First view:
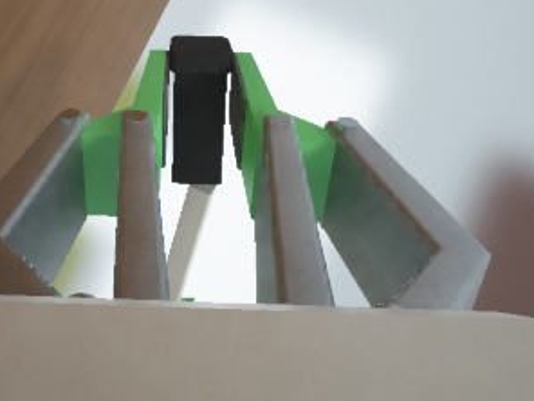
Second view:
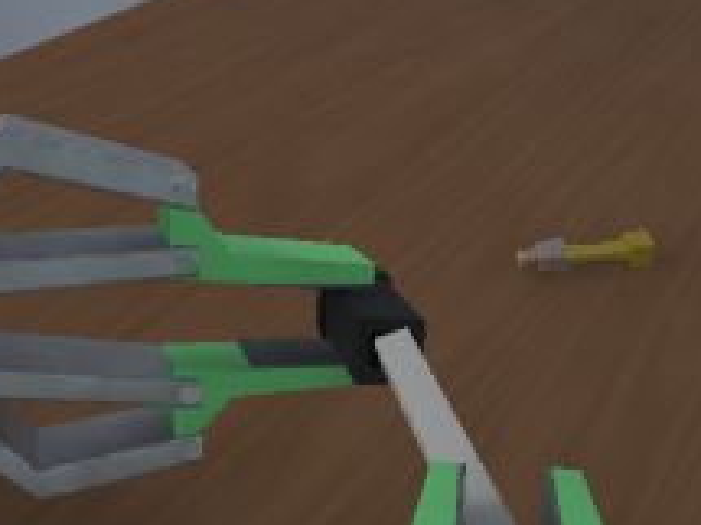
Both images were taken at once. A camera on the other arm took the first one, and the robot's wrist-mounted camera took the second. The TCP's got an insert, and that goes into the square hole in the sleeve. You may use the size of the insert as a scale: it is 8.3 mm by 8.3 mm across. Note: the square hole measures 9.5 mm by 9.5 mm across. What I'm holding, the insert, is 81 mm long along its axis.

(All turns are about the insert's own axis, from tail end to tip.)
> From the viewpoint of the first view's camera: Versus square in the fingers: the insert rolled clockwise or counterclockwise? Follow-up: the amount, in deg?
clockwise, 14°
